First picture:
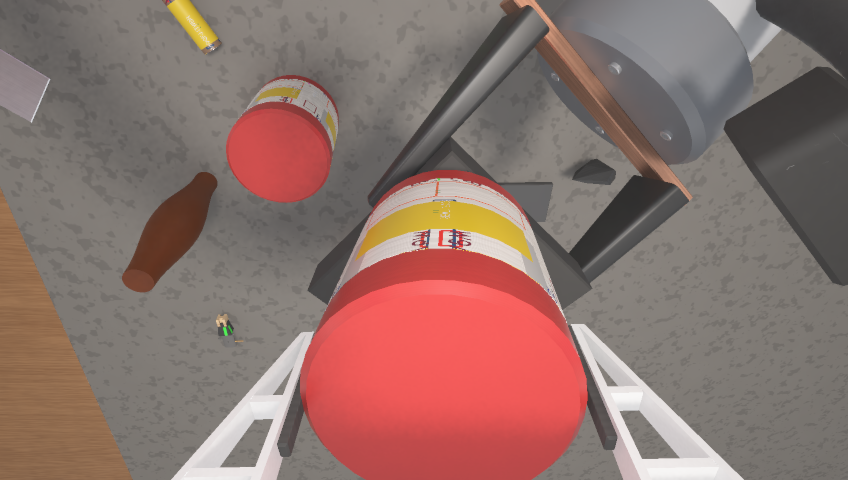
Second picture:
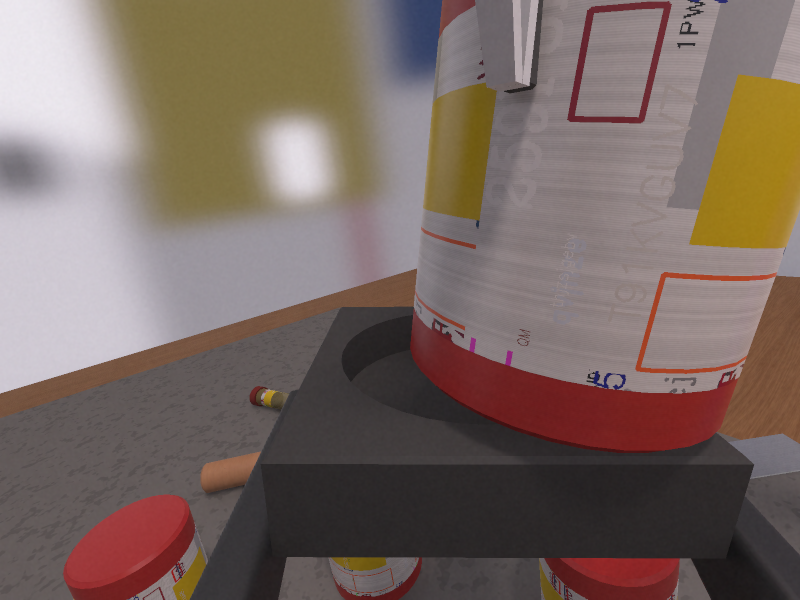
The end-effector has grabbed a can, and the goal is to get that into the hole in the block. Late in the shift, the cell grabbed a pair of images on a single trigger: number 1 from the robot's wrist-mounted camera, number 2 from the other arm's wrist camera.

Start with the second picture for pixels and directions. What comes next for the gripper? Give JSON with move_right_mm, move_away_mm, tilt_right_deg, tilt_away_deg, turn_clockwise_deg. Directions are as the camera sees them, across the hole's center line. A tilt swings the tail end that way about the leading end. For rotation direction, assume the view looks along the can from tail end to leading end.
{"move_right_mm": -20.5, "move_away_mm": 10.0, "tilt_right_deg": -5, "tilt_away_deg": -2, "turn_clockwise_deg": 0}
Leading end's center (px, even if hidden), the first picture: [447, 250]
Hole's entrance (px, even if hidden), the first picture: [449, 294]
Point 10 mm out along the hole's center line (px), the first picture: [451, 309]
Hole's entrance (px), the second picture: [462, 351]
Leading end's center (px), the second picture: [546, 365]
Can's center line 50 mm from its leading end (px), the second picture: [594, 133]
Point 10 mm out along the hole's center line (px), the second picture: [464, 316]
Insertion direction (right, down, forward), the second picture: [0.01, 0.96, 0.28]
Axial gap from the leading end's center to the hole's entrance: 3.5 mm
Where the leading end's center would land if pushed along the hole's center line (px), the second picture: [545, 378]
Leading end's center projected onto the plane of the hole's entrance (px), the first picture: [446, 245]
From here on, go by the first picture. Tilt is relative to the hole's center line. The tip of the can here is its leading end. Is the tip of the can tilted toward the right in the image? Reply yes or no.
yes
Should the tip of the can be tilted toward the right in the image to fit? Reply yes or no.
no
